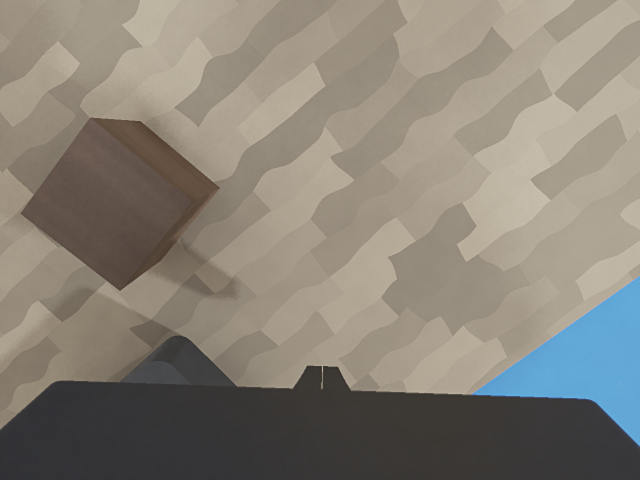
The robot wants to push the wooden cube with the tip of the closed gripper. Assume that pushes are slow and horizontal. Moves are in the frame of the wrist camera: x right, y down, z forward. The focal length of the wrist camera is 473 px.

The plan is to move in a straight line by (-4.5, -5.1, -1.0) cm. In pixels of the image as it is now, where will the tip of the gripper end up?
(159, 201)

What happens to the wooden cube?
It slides, and turns counterclockwise by about 25° (seen from above).

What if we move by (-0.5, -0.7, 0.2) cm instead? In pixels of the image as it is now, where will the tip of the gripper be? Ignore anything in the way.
(305, 349)

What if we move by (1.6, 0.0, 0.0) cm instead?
(376, 374)

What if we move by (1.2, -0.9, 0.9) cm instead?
(360, 339)
